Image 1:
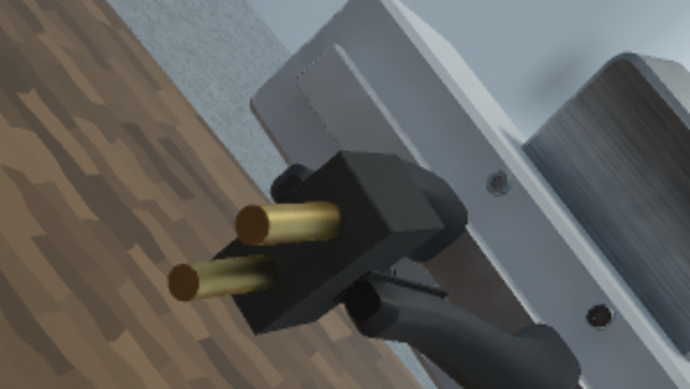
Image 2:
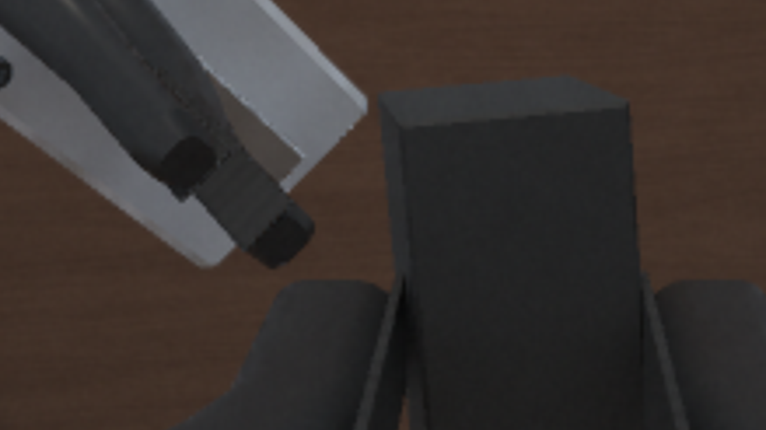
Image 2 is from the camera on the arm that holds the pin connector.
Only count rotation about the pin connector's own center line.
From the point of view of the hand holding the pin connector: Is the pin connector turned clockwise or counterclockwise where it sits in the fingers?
counterclockwise

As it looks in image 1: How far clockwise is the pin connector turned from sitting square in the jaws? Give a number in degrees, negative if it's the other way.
5
